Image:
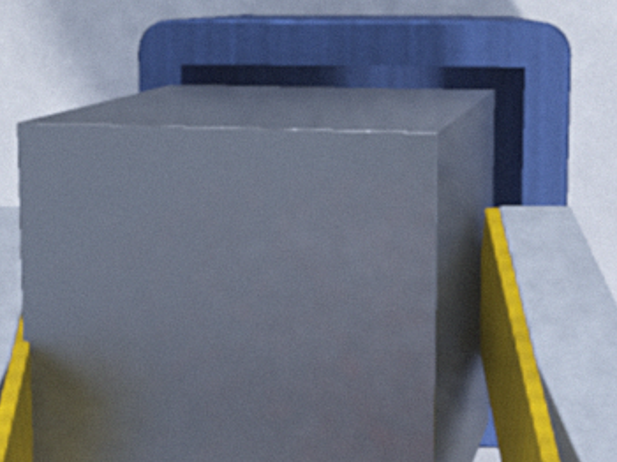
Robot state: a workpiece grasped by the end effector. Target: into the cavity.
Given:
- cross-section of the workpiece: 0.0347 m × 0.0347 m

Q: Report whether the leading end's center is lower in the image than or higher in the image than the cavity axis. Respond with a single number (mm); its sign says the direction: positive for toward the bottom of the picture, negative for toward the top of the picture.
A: -0.3

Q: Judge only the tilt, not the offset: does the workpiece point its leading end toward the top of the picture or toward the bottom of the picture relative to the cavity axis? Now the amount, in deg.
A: 1 deg up

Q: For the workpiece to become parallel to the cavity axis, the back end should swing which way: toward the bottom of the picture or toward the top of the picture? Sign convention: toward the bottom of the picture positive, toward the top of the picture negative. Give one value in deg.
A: -1

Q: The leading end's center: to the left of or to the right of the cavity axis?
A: Left

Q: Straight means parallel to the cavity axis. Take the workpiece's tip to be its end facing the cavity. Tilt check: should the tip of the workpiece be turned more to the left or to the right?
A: left

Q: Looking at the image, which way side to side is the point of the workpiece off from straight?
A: Right

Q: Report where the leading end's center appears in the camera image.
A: (328, 250)

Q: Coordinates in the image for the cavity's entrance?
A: (349, 235)

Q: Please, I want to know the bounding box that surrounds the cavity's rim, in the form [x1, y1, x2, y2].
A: [180, 64, 525, 407]

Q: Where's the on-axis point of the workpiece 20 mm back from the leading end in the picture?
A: (281, 290)

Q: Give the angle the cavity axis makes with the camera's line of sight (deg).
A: 10

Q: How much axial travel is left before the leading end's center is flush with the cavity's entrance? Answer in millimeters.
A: Can't tell exactly from nearly end-on: probably 10 to 27 mm. A side view would help.

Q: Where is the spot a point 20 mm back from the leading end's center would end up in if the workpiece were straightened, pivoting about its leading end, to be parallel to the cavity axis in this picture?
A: (312, 286)

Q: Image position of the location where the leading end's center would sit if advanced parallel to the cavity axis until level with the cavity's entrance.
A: (335, 232)

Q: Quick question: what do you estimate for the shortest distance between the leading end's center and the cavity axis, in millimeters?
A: 1.6
